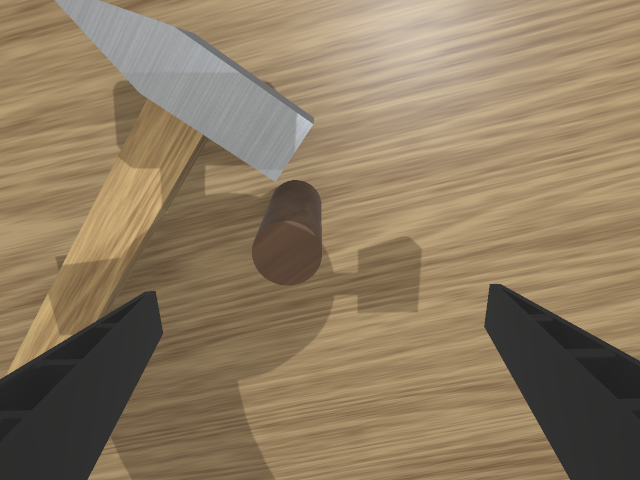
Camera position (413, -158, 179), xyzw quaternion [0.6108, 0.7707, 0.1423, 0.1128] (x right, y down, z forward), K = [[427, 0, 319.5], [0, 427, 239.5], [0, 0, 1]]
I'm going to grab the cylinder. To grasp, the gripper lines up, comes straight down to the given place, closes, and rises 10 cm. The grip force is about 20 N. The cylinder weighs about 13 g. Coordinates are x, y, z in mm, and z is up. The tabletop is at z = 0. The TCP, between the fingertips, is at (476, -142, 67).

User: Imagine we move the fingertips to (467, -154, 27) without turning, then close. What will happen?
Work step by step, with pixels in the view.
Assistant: Open fingertips: (166, 232) and (426, 226)
Their height above the table: 27 mm
Way in: clear.
The fingers overlap it by 28 mm from their tips.
Width at the pads: 21 mm
Once gripped, the pads press on it head-on.
Weight: about 13 g
Center of mass: (292, 225), 2 mm horizontally from the middle of where it's gripped
The pads can hold that.
Answer: It's held firmly, and lifts cleanly.
